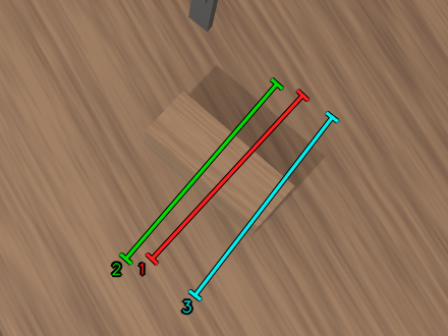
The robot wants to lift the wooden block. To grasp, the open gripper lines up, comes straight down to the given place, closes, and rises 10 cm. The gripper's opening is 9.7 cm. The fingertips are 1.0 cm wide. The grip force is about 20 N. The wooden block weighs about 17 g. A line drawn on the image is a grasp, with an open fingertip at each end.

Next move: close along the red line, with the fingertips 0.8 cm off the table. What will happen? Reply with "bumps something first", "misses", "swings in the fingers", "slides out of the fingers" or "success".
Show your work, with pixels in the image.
Open fingertips: (151, 258) and (302, 95)
Way in: clear.
The fingers overlap it by 1.2 cm from their tips.
Width at the pads: 2.3 cm
Once gripped, the pads press on it head-on.
Weight: about 17 g
Center of mass: (217, 164), 0.7 cm horizontally from the middle of where it's gripped
The pads can hold that.
Answer: success
